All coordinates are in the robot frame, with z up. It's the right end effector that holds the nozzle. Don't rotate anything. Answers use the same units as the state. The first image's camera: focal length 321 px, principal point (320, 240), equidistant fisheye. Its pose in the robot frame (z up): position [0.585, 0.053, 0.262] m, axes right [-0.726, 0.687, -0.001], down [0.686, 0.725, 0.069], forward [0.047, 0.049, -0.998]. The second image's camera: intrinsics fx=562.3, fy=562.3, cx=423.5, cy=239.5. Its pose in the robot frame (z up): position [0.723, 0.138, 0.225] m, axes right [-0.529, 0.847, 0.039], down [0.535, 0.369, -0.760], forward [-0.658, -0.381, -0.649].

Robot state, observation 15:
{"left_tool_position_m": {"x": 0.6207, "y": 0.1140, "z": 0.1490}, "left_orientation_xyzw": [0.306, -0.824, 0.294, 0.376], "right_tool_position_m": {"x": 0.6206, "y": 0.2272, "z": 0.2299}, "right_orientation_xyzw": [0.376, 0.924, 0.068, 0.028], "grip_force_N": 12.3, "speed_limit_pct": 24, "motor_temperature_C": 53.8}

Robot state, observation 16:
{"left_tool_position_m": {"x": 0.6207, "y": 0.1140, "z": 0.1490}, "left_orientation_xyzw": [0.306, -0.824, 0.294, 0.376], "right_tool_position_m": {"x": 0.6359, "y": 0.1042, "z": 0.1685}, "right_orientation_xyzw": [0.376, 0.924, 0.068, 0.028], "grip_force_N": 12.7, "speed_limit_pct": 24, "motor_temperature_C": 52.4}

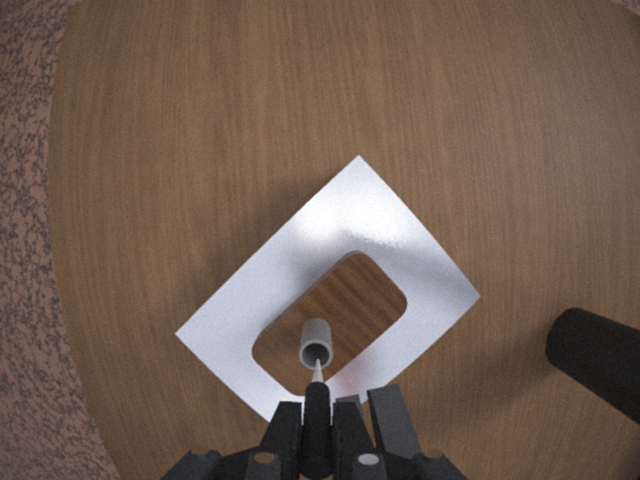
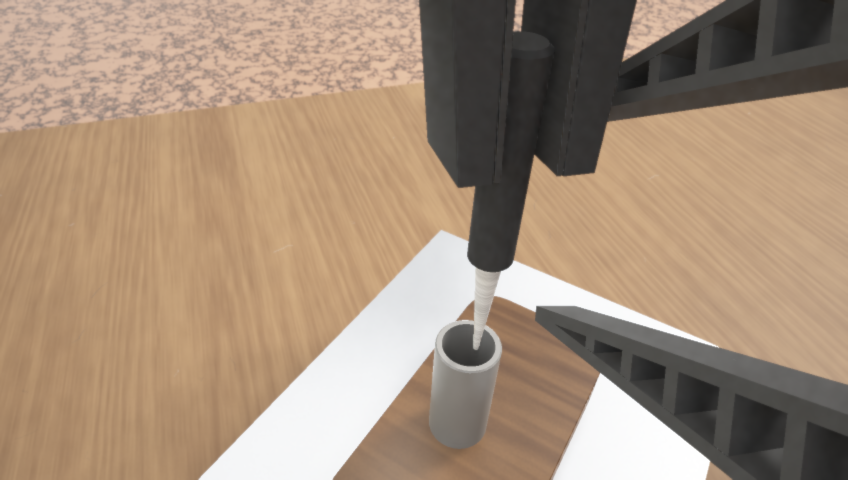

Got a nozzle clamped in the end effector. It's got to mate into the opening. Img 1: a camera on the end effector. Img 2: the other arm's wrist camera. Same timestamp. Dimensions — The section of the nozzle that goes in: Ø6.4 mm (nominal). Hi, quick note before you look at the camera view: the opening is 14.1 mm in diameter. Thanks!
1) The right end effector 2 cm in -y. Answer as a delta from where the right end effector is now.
{"x": 0.0000, "y": -0.0200, "z": 0.0000}
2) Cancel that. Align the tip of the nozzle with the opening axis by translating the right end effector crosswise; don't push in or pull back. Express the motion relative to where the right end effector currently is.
{"x": -0.0007, "y": -0.0024, "z": 0.0000}
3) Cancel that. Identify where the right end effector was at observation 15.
{"x": 0.6206, "y": 0.2272, "z": 0.2299}
